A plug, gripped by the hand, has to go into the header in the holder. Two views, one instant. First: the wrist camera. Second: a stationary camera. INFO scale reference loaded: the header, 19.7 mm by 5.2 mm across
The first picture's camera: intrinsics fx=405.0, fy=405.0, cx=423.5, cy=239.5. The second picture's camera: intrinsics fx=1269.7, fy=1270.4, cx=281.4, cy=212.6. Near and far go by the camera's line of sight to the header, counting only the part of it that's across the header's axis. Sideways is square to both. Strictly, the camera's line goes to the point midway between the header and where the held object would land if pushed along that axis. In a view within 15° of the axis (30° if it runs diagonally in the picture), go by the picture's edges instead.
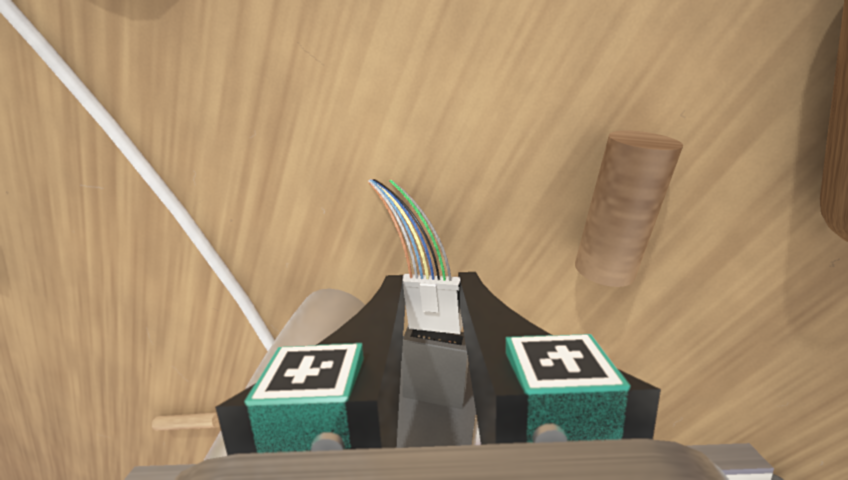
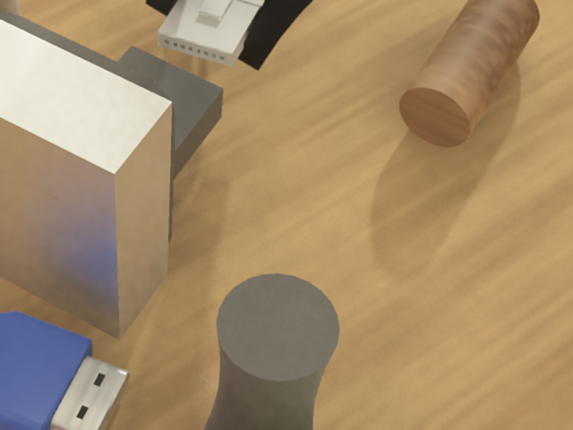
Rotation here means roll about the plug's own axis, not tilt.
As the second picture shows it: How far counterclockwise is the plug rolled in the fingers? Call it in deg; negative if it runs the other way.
17.5

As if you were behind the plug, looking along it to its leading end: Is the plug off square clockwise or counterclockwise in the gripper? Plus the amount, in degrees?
clockwise, 17.5°

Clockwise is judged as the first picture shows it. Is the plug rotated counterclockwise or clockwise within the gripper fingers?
clockwise
